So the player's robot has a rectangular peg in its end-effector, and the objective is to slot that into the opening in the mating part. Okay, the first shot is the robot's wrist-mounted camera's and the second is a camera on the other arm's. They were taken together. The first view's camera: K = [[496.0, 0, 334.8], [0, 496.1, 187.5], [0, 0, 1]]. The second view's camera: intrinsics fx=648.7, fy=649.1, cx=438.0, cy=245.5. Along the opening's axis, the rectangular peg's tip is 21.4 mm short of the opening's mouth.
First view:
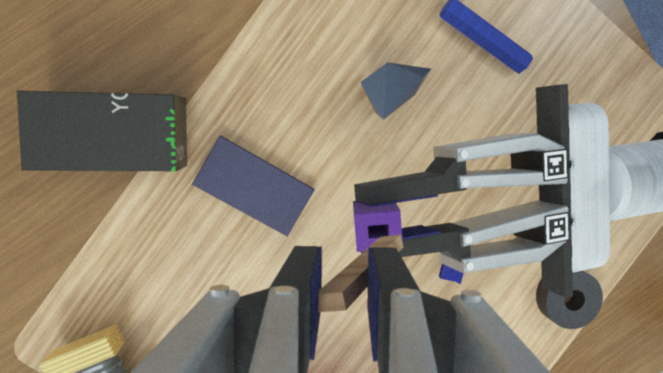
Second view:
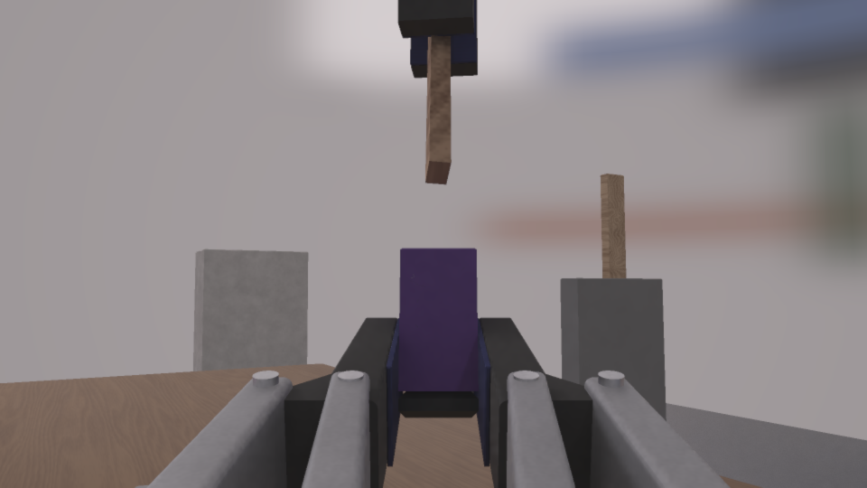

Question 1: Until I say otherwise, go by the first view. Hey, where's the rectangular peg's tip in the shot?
[391, 241]

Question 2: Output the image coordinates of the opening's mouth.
[378, 231]

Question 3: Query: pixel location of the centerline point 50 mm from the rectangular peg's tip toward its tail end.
[354, 278]

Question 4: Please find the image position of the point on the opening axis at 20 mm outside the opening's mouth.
[381, 241]

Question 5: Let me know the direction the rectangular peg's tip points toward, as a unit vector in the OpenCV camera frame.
[0.36, -0.15, 0.92]

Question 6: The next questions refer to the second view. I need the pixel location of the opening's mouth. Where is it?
[438, 256]

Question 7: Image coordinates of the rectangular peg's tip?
[438, 173]

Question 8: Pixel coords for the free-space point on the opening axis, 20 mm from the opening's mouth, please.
[438, 183]

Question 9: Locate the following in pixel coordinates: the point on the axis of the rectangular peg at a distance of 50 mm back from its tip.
[438, 42]

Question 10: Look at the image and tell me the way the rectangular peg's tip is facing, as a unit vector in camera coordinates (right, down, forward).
[0.00, 0.85, -0.53]

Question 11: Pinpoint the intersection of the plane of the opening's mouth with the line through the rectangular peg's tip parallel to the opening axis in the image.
[437, 253]

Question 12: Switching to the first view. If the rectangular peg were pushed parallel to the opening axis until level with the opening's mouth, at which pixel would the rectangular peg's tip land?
[387, 230]

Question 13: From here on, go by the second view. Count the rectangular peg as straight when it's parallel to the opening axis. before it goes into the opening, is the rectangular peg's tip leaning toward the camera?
yes

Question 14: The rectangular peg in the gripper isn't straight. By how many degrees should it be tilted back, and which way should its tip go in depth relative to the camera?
19.8°, tip away from the camera

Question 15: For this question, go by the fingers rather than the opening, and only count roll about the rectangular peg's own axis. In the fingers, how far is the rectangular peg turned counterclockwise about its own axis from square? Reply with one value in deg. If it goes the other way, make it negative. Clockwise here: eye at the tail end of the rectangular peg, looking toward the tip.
+13.2

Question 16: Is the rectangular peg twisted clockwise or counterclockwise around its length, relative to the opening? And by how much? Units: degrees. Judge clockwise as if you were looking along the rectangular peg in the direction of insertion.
counterclockwise, 7.2°

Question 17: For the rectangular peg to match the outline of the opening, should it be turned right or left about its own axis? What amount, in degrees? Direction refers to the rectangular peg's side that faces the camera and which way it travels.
left, 7.2°

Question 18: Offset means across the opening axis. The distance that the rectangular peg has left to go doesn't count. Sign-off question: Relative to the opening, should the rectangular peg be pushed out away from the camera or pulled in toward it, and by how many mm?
Out away from the camera, 4.4 mm

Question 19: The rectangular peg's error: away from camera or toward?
Toward the camera.
